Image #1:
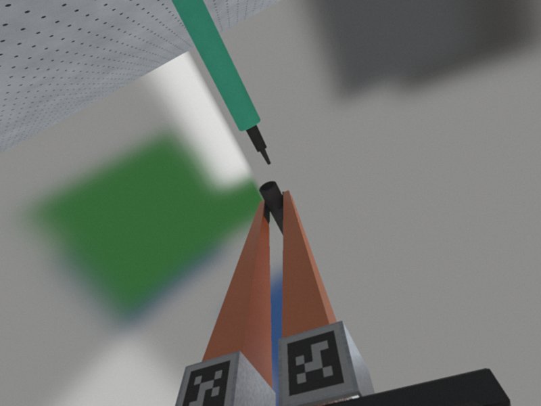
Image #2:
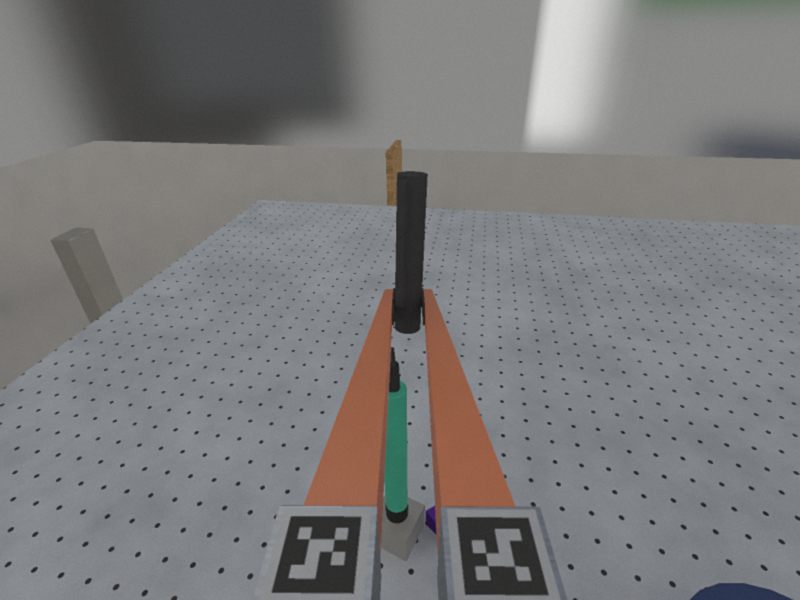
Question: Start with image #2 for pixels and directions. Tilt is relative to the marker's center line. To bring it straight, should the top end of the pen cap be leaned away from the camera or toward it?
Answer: Lean it 6 degrees toward the camera.
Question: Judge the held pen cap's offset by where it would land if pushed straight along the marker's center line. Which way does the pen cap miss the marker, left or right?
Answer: right
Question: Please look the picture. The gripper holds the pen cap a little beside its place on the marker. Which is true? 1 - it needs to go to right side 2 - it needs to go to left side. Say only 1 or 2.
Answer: 2
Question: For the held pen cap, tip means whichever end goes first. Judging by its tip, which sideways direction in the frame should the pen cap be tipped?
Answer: Right
